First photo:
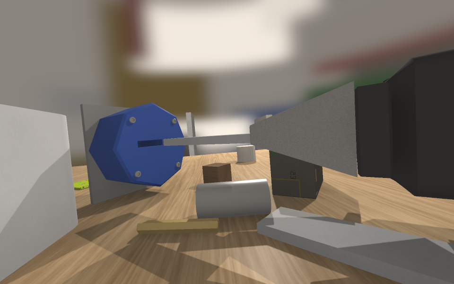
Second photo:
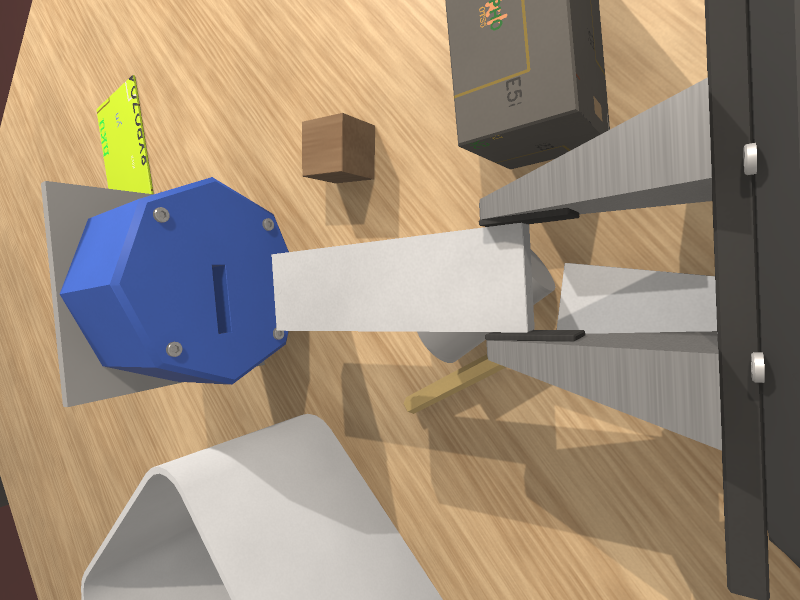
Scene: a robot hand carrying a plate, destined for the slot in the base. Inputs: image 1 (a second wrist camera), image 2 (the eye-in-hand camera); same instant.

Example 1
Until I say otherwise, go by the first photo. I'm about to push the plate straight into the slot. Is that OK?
No. Swing the plate's back end 2° to the far side, pivoting on its tip. Then guide it straight in.
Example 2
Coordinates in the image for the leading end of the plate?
(176, 141)
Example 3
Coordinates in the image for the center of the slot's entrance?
(150, 143)
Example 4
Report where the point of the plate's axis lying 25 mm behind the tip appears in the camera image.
(198, 140)
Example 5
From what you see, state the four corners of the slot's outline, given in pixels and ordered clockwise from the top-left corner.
(137, 141), (162, 139), (162, 145), (138, 147)
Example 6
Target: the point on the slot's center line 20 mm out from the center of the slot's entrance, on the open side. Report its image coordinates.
(165, 142)
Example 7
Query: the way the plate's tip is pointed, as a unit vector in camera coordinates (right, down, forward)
[-0.83, 0.03, 0.56]
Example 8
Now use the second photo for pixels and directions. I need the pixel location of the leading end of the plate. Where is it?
(279, 292)
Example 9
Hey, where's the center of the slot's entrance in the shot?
(222, 299)
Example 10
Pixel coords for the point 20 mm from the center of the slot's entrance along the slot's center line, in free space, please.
(255, 295)
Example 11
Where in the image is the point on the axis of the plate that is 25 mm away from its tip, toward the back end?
(334, 289)
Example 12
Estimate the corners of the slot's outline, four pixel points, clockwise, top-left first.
(212, 265), (225, 265), (231, 332), (218, 334)
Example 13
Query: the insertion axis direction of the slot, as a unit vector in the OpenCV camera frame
[-0.82, 0.07, 0.57]
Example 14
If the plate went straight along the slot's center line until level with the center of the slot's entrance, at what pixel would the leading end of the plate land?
(222, 299)
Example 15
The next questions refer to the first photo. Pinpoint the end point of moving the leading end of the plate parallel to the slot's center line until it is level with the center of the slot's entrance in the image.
(150, 143)
